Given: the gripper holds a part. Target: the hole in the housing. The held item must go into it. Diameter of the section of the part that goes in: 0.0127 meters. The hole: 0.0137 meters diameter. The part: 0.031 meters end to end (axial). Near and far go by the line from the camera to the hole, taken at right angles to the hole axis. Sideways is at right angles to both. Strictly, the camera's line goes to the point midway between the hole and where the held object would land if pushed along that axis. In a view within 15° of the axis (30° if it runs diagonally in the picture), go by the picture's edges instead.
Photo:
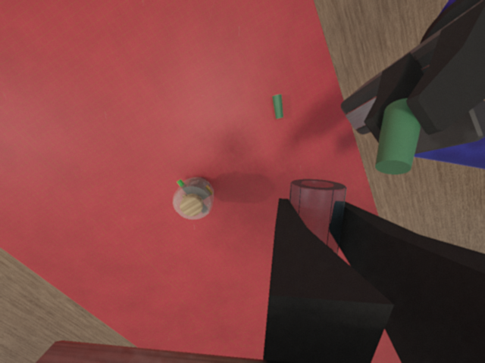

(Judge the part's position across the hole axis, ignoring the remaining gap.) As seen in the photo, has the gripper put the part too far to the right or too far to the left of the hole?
It has put it too far to the right.
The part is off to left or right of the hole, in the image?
Right
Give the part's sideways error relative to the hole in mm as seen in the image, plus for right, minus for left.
+26.1 mm
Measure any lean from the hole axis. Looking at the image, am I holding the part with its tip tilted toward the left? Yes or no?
Yes
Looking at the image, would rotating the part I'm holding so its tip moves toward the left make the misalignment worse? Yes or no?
Yes
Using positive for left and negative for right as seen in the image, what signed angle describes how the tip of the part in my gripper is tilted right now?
5°
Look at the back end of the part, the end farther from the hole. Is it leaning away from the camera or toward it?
Away
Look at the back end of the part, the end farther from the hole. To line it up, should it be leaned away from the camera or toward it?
Toward it
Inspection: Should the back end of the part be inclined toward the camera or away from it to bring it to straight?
The back end should be inclined 37° toward the camera.
